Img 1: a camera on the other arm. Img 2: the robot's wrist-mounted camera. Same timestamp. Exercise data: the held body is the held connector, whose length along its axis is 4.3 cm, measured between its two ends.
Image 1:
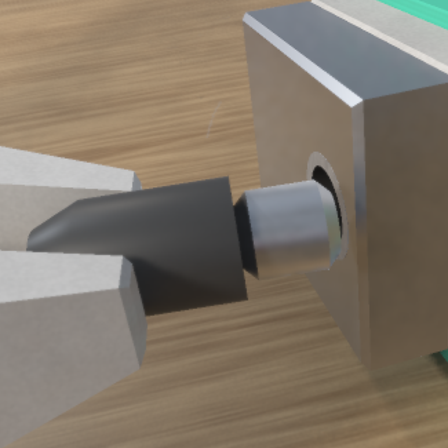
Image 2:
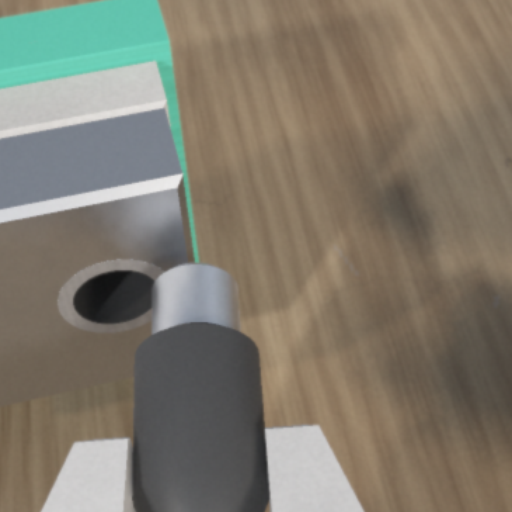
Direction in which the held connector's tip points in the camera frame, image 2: [-0.07, -0.83, 0.56]

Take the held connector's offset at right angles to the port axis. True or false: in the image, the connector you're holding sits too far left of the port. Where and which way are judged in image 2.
False

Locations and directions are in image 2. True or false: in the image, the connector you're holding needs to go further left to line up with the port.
True
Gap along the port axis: 3.5 mm

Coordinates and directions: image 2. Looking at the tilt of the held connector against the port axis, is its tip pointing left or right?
Right
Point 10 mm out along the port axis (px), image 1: [268, 219]
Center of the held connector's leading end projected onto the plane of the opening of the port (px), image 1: [356, 216]
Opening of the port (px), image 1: [326, 205]
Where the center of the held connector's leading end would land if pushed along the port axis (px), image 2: [190, 263]
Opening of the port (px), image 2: [116, 297]
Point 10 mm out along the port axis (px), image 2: [126, 349]
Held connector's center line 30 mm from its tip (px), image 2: [200, 460]
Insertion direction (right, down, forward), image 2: [-0.24, -0.79, 0.56]
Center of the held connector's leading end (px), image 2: [194, 280]

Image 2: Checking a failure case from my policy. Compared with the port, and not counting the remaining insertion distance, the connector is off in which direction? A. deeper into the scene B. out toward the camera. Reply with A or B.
B

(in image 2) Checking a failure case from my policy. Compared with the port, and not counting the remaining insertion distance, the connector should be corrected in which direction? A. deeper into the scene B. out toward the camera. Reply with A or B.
A
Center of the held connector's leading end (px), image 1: [334, 222]
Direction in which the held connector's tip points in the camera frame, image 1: [0.99, -0.16, 0.02]
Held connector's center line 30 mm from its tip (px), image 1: [128, 255]
